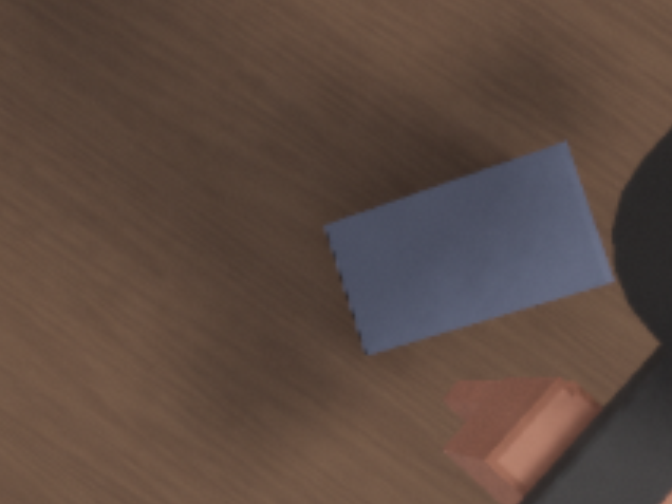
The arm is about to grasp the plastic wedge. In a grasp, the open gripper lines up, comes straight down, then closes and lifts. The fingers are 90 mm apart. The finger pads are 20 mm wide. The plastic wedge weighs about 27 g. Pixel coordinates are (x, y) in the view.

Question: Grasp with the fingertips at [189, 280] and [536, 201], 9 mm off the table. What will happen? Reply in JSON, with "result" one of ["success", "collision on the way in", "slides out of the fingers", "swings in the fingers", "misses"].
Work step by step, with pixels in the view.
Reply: Way in: a finger hits the plastic wedge at [583, 218].
Answer: {"result": "collision on the way in"}
